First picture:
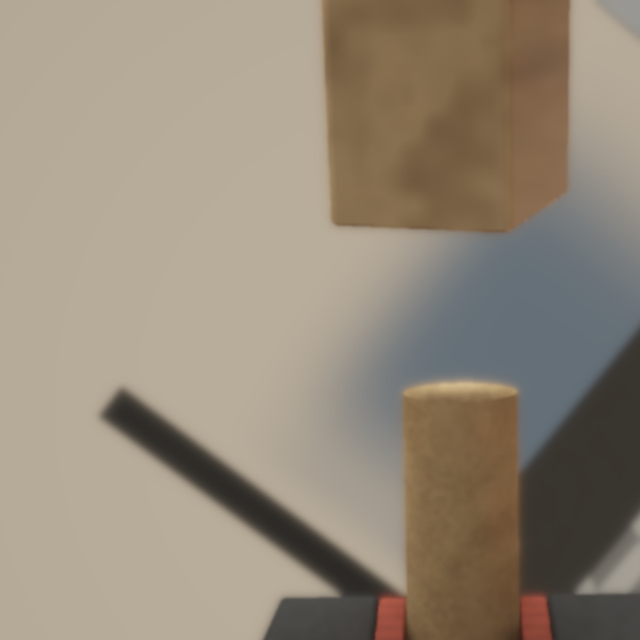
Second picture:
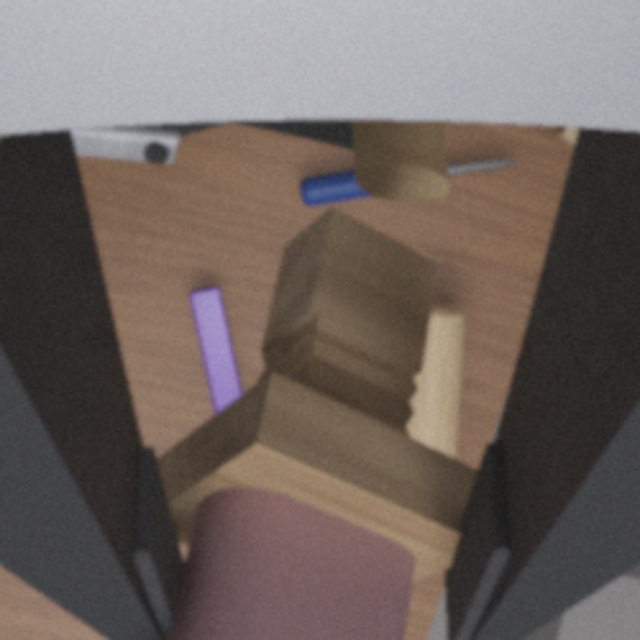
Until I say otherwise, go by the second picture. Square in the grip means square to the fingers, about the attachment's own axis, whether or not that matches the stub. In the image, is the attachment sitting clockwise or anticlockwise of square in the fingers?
clockwise

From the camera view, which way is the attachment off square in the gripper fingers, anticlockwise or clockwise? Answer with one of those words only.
clockwise

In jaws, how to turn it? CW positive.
-32°

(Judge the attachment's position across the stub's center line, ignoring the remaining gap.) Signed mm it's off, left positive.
7 mm

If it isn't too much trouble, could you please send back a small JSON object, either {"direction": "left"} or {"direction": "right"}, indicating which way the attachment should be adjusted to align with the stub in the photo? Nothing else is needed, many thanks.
{"direction": "right"}

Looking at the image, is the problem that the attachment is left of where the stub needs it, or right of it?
It's left of it.

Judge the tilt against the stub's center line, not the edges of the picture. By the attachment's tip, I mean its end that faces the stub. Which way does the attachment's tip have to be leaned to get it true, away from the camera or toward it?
Toward

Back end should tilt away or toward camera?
away

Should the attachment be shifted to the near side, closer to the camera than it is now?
No

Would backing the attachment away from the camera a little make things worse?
No

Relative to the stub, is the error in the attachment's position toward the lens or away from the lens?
Toward the lens

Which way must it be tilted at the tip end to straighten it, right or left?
left

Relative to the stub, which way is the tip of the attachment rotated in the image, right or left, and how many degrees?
Right, 10 degrees

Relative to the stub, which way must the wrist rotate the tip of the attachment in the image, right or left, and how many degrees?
Left, 10 degrees

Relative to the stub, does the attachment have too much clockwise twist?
Yes.

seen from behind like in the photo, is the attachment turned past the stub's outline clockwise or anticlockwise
clockwise

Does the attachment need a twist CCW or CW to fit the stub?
It needs a 17° twist CCW.
